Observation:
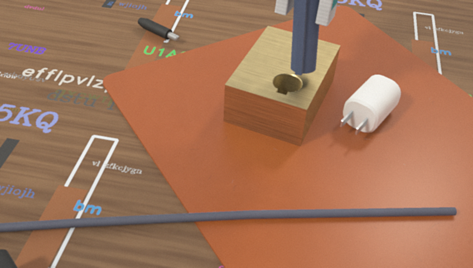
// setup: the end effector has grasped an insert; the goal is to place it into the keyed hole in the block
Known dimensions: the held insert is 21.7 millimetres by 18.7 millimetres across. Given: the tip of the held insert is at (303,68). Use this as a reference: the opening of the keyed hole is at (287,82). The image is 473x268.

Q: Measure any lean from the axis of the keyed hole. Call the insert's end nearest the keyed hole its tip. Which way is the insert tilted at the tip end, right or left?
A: Right

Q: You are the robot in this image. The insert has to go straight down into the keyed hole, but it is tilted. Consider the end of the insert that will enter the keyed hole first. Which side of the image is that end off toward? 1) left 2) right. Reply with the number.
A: 2

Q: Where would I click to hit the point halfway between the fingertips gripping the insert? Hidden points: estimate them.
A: (304,14)

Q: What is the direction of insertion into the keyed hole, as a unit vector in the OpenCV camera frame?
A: [-0.05, 0.72, 0.69]

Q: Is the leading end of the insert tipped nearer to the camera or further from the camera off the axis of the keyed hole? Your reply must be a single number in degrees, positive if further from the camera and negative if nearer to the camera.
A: -10.3

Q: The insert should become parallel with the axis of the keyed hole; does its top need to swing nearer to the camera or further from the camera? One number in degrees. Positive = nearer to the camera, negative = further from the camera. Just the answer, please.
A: 10.3

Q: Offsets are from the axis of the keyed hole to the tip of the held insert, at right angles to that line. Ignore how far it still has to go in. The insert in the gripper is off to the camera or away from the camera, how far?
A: Away from the camera, 9.7 mm.

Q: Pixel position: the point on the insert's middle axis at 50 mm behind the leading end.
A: (307,2)

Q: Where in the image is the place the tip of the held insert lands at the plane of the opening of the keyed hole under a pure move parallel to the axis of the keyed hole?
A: (301,76)

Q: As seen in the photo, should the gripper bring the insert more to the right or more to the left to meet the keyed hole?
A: It should bring it more to the left.

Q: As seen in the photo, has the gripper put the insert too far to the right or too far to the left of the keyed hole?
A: It has put it too far to the right.

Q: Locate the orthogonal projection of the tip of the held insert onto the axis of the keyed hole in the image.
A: (288,74)

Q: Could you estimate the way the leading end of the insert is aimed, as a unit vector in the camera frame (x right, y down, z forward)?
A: [0.00, 0.84, 0.54]
